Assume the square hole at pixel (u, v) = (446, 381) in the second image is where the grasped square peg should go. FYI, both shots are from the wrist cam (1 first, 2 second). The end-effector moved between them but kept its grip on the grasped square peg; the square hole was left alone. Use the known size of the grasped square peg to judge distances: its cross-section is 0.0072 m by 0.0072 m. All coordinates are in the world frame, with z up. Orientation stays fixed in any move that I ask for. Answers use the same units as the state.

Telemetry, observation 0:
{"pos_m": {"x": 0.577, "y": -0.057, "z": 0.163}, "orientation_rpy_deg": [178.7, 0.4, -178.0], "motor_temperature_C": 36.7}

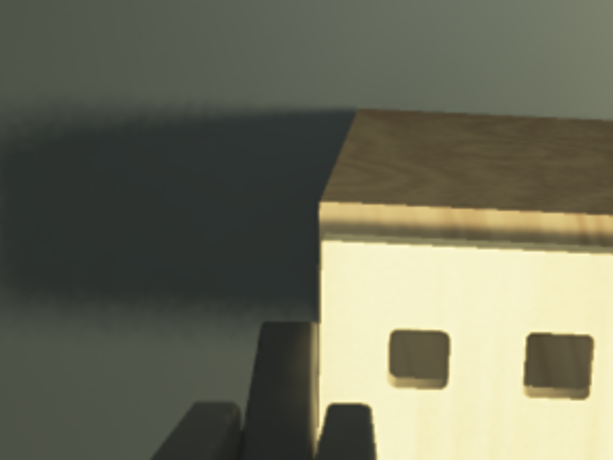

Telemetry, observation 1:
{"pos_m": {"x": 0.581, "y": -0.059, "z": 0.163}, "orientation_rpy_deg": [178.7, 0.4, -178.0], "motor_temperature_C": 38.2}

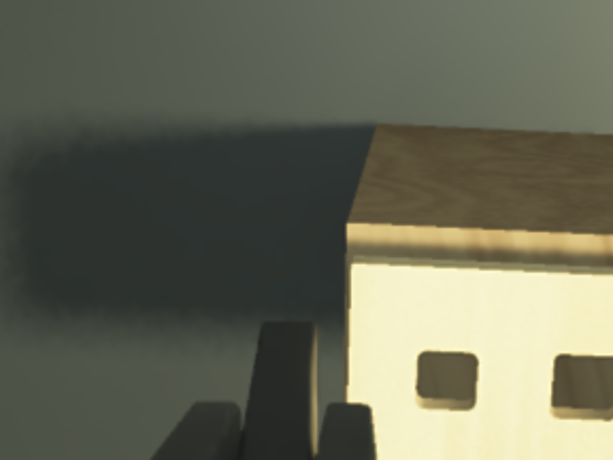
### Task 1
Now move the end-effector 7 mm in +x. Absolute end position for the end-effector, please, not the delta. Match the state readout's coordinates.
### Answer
{"x": 0.588, "y": -0.059, "z": 0.163}
